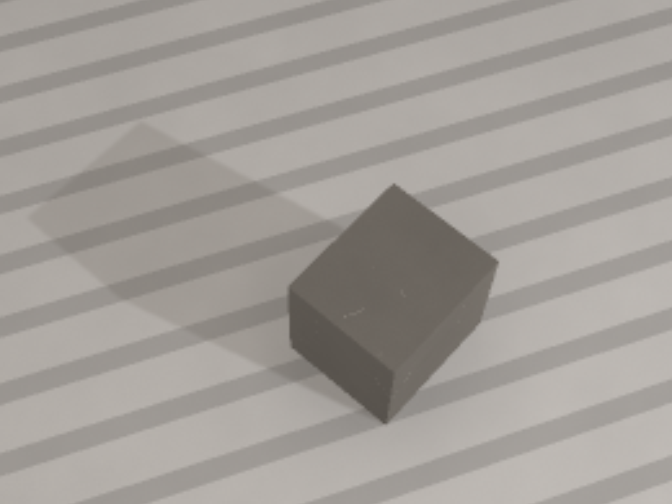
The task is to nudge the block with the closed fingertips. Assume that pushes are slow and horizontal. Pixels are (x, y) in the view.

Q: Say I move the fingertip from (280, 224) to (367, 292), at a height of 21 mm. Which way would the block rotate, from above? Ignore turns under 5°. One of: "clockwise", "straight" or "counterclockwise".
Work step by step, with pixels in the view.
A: In the view, it goes mostly right.
The center of mass is at (389, 306).
The push's line passes through the center of mass.
Pushing right, through the center of mass, slides it with almost no turn.
Answer: straight
